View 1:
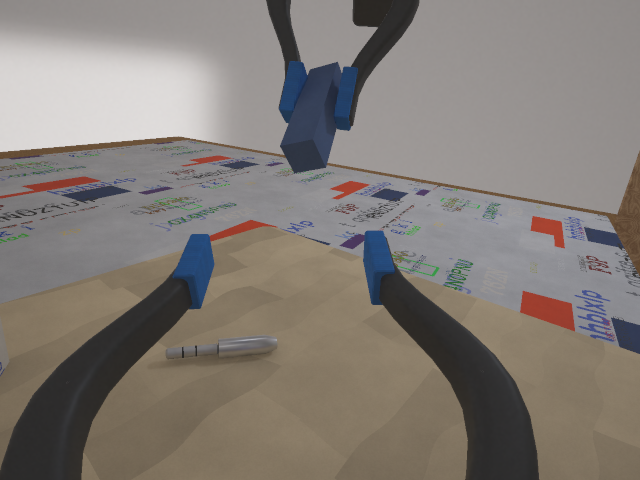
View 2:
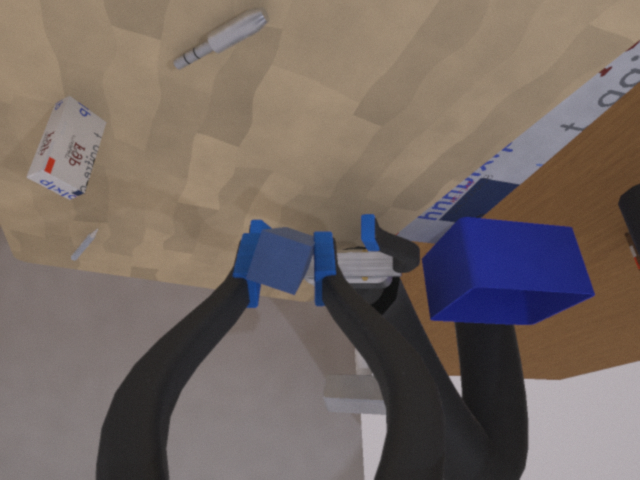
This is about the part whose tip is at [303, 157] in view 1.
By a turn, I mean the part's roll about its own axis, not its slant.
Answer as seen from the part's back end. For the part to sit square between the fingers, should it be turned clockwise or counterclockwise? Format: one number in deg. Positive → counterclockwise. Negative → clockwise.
20
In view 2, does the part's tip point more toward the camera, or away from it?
Away
